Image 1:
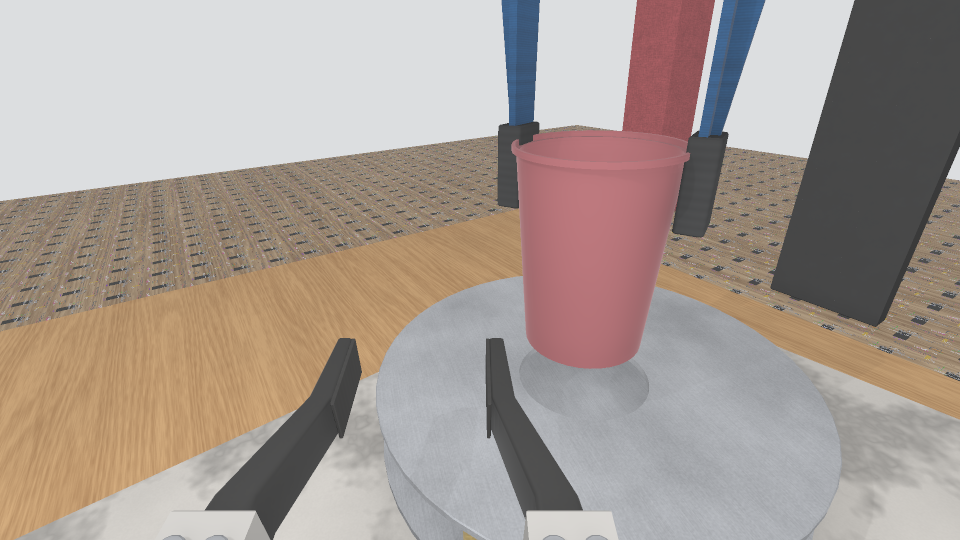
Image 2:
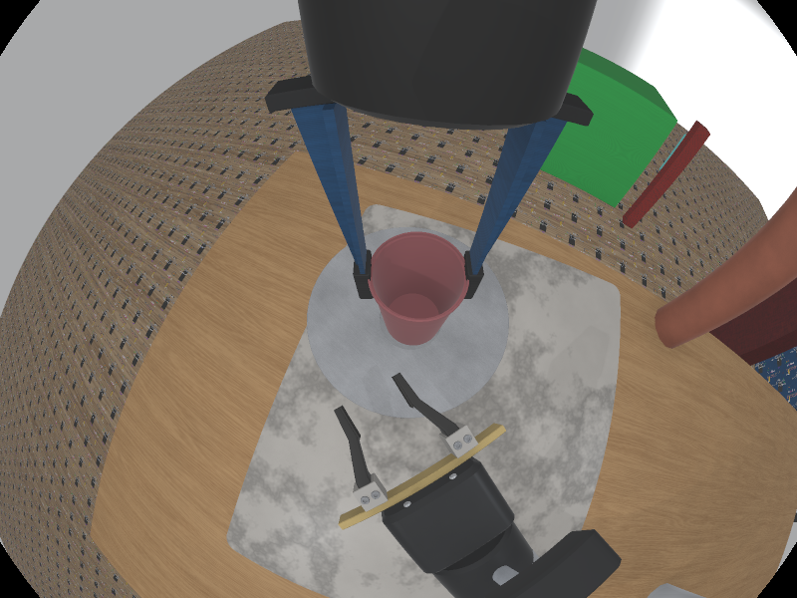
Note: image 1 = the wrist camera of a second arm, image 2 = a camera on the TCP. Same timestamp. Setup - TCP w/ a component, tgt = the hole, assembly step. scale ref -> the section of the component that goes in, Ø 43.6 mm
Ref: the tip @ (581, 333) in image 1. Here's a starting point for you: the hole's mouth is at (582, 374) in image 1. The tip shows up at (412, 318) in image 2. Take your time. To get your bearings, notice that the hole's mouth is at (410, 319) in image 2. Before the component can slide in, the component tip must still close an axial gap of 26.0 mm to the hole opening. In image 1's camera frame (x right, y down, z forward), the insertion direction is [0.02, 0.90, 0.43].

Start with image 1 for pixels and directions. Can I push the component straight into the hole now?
No. Move the component 8 mm away from the viewer. Then slide it straight in.
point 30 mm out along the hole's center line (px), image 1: (588, 315)
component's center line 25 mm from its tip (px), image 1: (586, 276)
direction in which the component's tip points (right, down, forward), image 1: [0.02, 0.90, 0.43]
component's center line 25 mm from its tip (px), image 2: (414, 306)
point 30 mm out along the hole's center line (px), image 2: (412, 306)
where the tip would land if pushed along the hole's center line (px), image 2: (411, 328)
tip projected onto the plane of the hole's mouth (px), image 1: (576, 386)
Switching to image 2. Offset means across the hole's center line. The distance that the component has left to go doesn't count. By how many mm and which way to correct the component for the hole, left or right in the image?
2 mm left
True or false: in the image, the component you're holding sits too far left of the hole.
False
